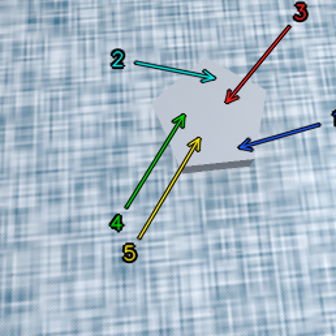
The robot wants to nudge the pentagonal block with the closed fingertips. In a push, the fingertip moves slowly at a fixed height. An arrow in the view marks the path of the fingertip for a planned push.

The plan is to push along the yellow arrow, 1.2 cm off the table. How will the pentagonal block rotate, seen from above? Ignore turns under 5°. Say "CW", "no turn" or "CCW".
no turn
